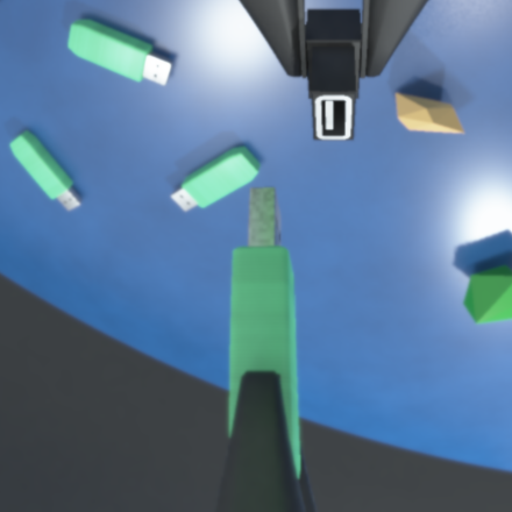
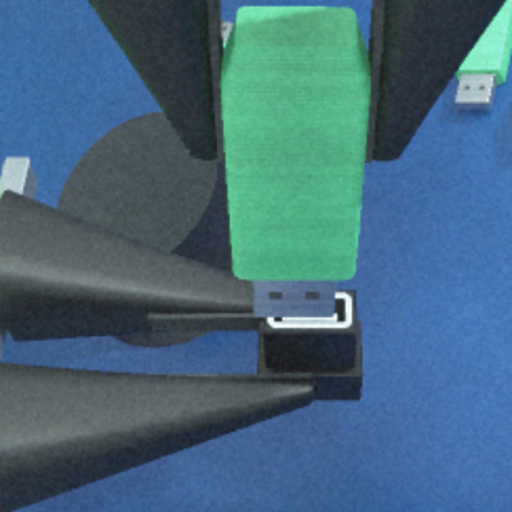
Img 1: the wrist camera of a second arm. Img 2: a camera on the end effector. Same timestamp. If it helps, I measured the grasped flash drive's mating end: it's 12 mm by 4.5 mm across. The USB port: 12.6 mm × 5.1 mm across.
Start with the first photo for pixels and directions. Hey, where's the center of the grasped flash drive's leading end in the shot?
(266, 202)
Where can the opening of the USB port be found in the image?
(333, 118)
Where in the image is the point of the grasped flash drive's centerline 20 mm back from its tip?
(265, 307)
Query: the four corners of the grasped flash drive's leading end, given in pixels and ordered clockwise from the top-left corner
(249, 186), (275, 186), (281, 216), (257, 216)
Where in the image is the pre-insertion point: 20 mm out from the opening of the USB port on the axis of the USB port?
(333, 203)
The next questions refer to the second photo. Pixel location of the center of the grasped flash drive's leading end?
(294, 305)
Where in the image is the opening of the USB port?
(310, 310)
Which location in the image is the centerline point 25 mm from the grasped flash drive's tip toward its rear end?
(294, 194)
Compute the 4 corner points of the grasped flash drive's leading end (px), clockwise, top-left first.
(254, 293), (333, 293), (334, 318), (253, 317)
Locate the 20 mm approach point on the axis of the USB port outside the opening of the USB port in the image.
(309, 243)
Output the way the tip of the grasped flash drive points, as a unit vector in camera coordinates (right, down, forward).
[0.00, 0.69, 0.72]
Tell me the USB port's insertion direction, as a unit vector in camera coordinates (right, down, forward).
[0.02, 0.66, 0.75]
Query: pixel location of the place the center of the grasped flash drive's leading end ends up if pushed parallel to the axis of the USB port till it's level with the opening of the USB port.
(295, 372)
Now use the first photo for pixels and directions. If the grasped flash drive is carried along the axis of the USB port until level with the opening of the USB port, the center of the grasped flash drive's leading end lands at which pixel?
(273, 111)
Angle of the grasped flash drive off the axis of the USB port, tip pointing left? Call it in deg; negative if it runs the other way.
3
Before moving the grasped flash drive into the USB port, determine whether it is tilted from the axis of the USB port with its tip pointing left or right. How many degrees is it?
3° left
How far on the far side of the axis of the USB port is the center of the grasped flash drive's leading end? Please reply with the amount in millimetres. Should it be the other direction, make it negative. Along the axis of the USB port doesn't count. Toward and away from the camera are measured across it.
-1.6
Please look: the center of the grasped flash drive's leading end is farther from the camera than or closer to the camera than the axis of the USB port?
Closer
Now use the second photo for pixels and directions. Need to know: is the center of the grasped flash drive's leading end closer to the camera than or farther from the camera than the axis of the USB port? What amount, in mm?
12.3 mm closer
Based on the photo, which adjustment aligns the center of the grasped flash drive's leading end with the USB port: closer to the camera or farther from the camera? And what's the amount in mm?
12.3 mm farther
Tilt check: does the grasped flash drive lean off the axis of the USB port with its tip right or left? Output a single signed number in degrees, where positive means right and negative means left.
-1
